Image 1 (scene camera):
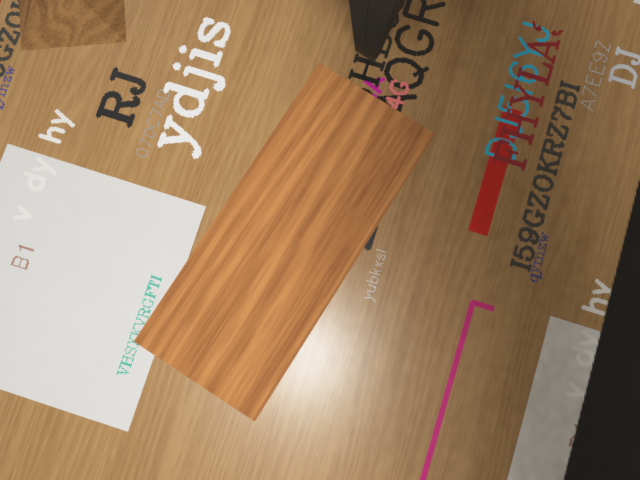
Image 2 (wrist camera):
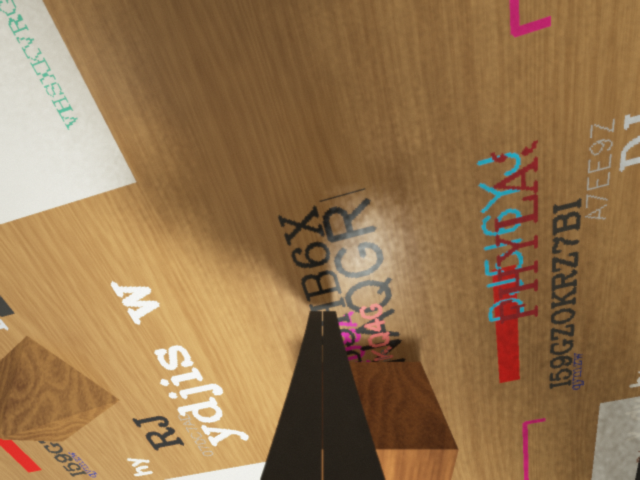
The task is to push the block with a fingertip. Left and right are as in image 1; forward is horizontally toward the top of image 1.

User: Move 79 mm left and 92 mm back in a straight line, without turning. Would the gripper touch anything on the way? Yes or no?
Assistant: Yes
